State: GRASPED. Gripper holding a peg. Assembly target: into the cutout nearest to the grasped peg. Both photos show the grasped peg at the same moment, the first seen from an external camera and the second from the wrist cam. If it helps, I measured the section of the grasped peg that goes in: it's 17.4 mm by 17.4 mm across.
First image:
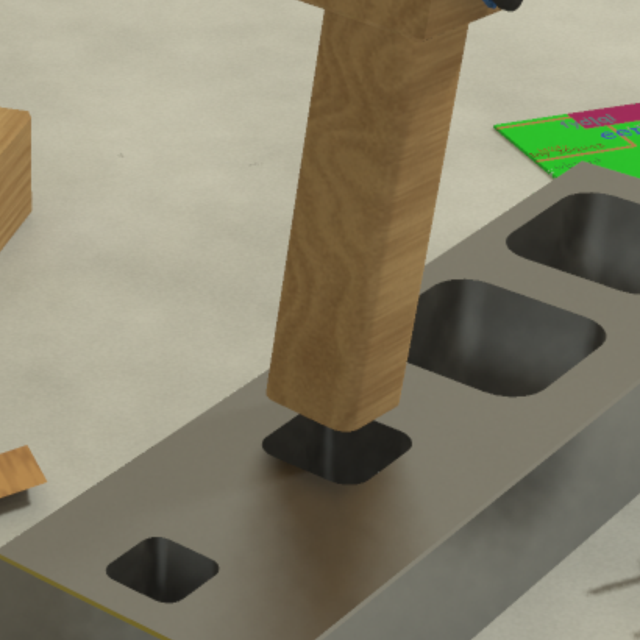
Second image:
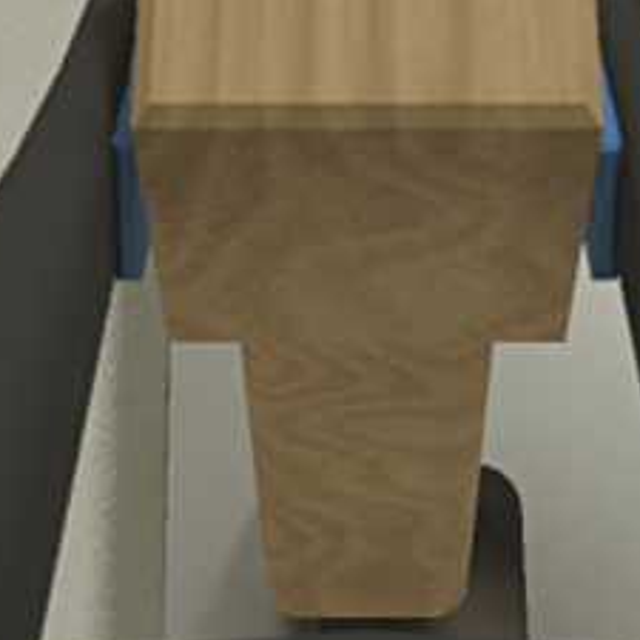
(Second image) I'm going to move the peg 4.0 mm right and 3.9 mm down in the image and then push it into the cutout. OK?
No. Tilt the peg's top 2.5 degrees left and 4.9 degrees down in the image, pivoting on its tip. Then make that move, and slide it straight in.
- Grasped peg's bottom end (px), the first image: (332, 397)
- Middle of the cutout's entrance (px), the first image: (336, 443)
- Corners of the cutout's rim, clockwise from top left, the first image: (251, 447), (320, 398), (422, 439), (354, 491)
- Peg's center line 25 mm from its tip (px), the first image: (355, 260)
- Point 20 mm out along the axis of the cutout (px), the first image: (344, 337)
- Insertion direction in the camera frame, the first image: [0.03, 0.87, 0.50]
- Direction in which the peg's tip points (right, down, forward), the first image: [-0.06, 0.88, 0.47]
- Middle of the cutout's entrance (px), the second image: (414, 576)
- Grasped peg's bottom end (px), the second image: (366, 517)
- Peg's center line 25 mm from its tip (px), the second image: (366, 413)
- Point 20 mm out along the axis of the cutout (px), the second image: (407, 521)
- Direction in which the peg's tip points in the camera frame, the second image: [0.00, 0.56, 0.83]
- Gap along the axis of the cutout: 5.4 mm
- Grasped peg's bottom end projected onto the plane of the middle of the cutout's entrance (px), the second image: (369, 532)
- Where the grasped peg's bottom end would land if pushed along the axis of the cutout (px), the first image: (330, 425)
